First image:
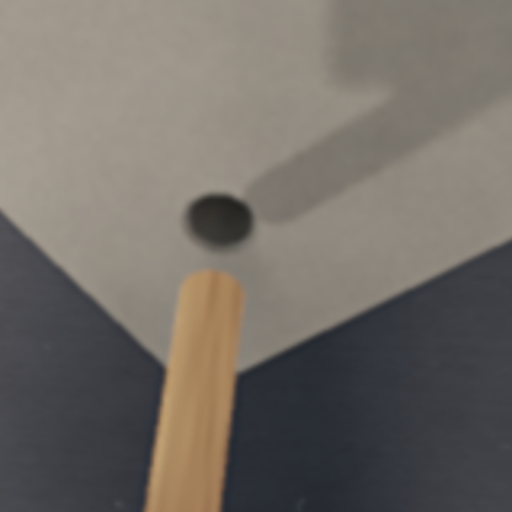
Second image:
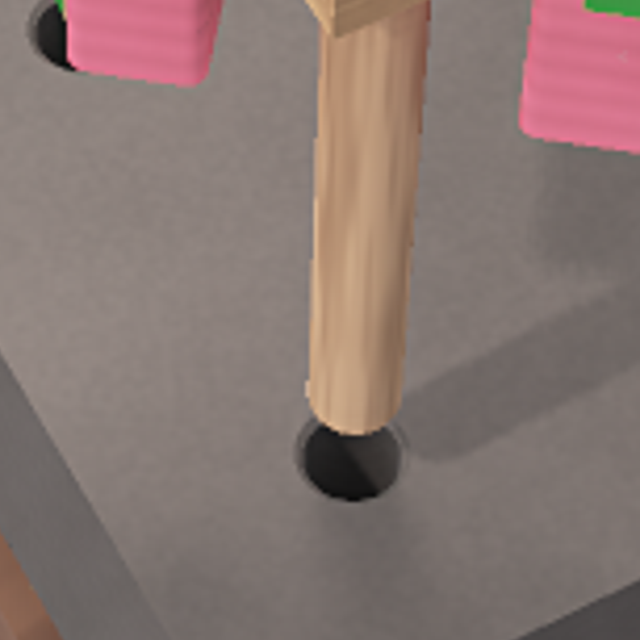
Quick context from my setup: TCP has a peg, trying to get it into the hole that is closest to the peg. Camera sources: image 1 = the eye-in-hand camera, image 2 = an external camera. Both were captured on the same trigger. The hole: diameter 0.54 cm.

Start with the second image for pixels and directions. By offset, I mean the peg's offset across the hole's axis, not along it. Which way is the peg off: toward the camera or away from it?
Toward the camera, 0.8 mm.
